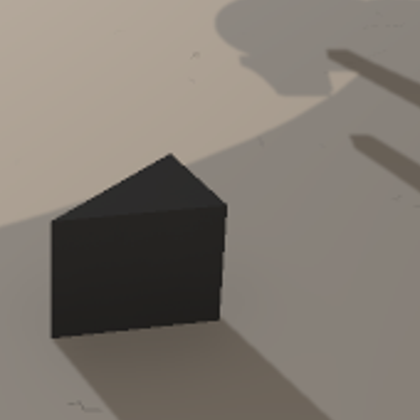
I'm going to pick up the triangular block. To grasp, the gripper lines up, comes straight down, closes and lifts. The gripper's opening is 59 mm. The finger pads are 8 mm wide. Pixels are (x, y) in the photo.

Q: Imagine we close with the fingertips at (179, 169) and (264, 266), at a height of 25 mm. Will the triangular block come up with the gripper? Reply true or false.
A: false
